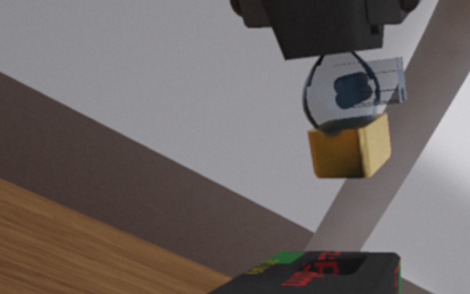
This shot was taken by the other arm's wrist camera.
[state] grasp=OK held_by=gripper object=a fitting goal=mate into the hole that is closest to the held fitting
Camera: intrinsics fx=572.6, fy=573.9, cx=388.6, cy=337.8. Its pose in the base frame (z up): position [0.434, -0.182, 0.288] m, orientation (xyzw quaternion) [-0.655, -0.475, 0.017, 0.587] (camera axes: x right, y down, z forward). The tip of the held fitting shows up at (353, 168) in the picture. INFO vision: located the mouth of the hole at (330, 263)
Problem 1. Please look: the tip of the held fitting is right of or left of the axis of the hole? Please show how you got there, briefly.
Tip at (353, 168), hole at (330, 263)
Gap along the axis ≈ 22.3 mm
Pushed straight in, it lands at (355, 265)
Its miss has a component of 24.0 px right
Scale that way ≈ 4.15 px/mm
Offset = 24.0 / 4.15 = 5.8 mm
So: right
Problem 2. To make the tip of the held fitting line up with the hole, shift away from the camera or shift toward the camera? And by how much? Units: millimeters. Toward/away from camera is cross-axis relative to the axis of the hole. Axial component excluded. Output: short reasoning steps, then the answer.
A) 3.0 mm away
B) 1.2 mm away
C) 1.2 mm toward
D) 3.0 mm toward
Tip at (353, 168), hole at (330, 263)
Gap along the axis ≈ 22.3 mm
Pushed straight in, it lands at (355, 265)
Its miss has a component of 2.2 px toward the camera
Scale that way ≈ 0.74 px/mm
Offset = 2.2 / 0.74 = 3.0 mm
So: A
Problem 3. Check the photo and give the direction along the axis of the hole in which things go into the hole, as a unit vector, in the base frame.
[0.40, 0.36, -0.84]
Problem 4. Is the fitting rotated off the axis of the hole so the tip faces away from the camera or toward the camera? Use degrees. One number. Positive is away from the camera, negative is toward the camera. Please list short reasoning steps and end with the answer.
If it were straight, the fitting would be seen about 89° from end-on
It's seen about 80° from end-on
Its rear end leans 89 - 80 = 9° toward the camera, so its tip points away from the camera
So: 9
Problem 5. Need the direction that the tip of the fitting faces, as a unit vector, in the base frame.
[0.33, 0.53, -0.78]
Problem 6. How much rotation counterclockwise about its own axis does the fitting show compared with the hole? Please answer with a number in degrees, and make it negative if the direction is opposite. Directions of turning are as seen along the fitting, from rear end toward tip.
-5
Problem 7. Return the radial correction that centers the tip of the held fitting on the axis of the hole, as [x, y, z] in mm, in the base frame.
[-5.1, -2.2, -3.4]
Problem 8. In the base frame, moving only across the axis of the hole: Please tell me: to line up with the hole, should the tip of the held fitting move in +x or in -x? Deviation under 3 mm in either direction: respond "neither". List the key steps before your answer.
Move right ≈ -5.8 mm, along [0.49, 0.69, 0.53]
Move away from the camera ≈ 3.0 mm, along [-0.78, 0.62, -0.10]
x: -5.8 × 0.49 + 3.0 × -0.78 = -5.2 mm
So: -x
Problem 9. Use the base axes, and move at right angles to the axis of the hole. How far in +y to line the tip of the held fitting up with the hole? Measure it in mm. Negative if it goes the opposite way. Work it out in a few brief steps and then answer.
Move right ≈ -5.8 mm, along [0.49, 0.69, 0.53]
Move away from the camera ≈ 3.0 mm, along [-0.78, 0.62, -0.10]
y: -5.8 × 0.69 + 3.0 × 0.62 = -2.1 mm
So: -2.1
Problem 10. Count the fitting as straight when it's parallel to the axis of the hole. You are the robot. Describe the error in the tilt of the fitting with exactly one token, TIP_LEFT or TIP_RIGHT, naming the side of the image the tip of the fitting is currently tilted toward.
TIP_RIGHT
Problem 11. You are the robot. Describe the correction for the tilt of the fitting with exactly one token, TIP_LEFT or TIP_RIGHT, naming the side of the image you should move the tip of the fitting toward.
TIP_LEFT
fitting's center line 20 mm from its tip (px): (340, 72)
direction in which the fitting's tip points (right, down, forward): [0.11, 0.89, 0.45]
